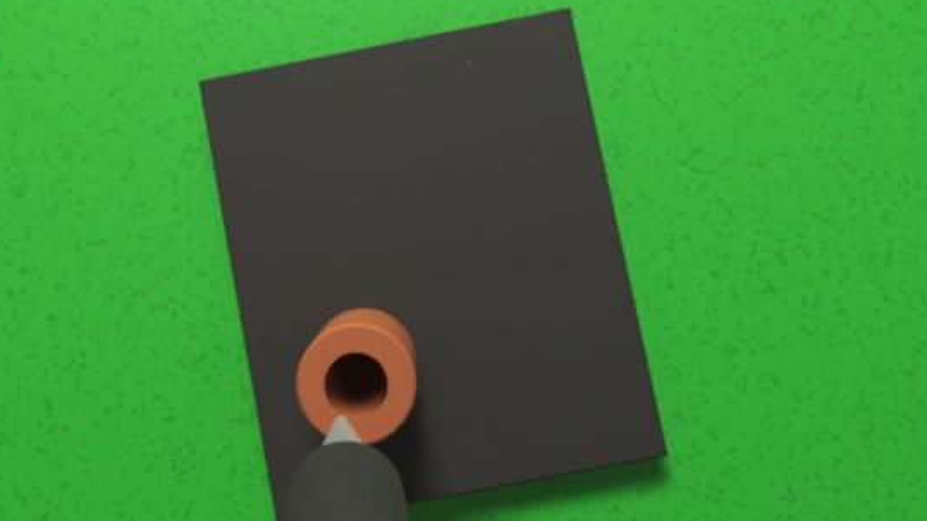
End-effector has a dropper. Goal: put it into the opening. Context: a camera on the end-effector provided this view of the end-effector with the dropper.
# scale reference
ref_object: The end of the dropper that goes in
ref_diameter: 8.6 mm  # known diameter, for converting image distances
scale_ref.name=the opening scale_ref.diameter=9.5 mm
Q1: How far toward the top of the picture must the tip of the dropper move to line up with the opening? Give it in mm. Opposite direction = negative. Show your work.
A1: Tip at [341, 423], opening at [356, 384]
Gap along the axis ≈ 37.8 mm
Pushed straight in, it lands at [357, 377]
Its miss has a component of 7.4 px toward the top of the picture
Scale that way ≈ 6.96 px/mm
Offset = 7.4 / 6.96 = 1.1 mm
Answer: -1.1
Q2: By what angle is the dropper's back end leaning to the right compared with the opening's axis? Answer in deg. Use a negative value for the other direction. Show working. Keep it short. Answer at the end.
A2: Tip at [341, 423]
20 mm back along its center line: [344, 487]
If it were straight, that would be at [328, 458]
The difference has a component of 15.9 px to the right
At about 9.94 px/mm, that's 15.9 / 9.94 = 1.6 mm
Its back end leans asin(1.6 / 20) = 5° that way, so its tip points to the left
Answer: 5
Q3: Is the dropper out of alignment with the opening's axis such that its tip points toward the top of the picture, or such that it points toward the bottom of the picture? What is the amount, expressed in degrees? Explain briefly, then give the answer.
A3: Tip at [341, 423]
20 mm back along its center line: [344, 487]
If it were straight, that would be at [328, 458]
The difference has a component of 29.8 px toward the bottom of the picture
At about 10.3 px/mm, that's 29.8 / 10.3 = 2.9 mm
Its back end leans asin(2.9 / 20) = 8° that way, so its tip points toward the top of the picture
Answer: up, 8 deg
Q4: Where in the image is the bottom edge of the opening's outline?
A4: [356, 417]
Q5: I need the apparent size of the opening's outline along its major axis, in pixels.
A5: 66 px
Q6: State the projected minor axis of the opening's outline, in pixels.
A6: 64 px
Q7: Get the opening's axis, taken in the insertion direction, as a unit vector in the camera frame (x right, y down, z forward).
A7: [0.05, 0.12, 0.99]
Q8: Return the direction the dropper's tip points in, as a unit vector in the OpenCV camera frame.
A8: [-0.03, -0.02, 1.00]
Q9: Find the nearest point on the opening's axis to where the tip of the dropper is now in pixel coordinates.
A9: [339, 432]
